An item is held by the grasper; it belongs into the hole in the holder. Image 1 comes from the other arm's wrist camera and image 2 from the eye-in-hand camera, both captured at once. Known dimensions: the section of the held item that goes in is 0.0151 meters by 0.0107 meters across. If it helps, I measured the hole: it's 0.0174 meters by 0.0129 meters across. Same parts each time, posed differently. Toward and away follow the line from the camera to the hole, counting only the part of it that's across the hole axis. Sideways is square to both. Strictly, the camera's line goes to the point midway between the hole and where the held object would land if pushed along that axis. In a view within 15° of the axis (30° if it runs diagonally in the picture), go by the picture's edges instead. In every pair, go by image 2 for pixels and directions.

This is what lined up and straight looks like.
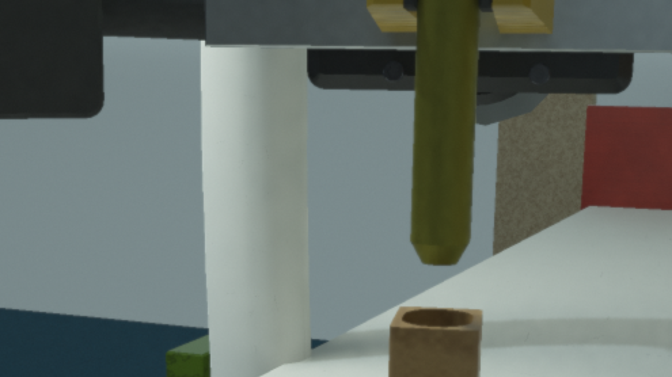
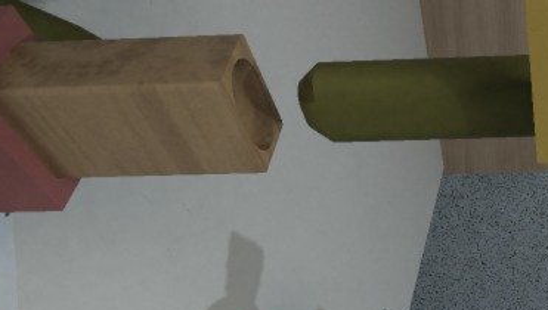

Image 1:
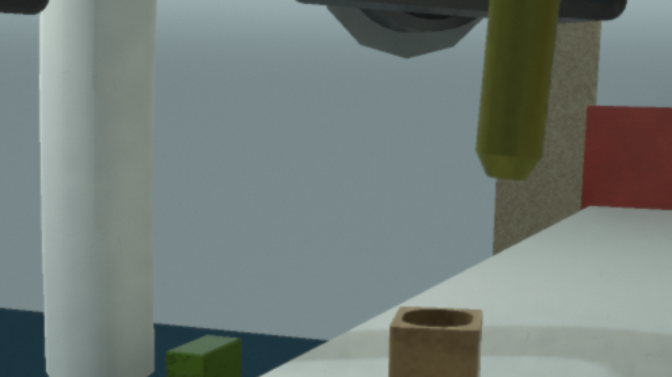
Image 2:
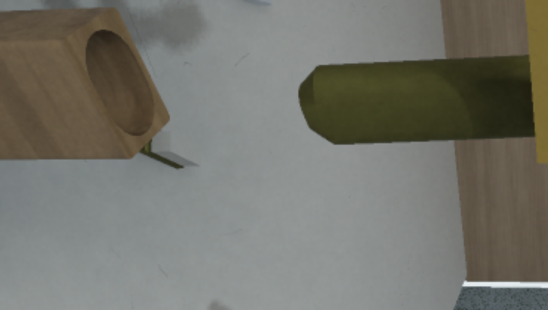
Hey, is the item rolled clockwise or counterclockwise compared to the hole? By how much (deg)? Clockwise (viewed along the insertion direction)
Counterclockwise, 10.3 degrees

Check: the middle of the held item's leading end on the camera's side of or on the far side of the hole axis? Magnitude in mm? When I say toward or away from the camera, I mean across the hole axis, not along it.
Far side, 14.4 mm

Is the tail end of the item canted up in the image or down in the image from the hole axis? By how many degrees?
Up, 1.4 degrees
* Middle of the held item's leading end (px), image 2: x=308, y=107
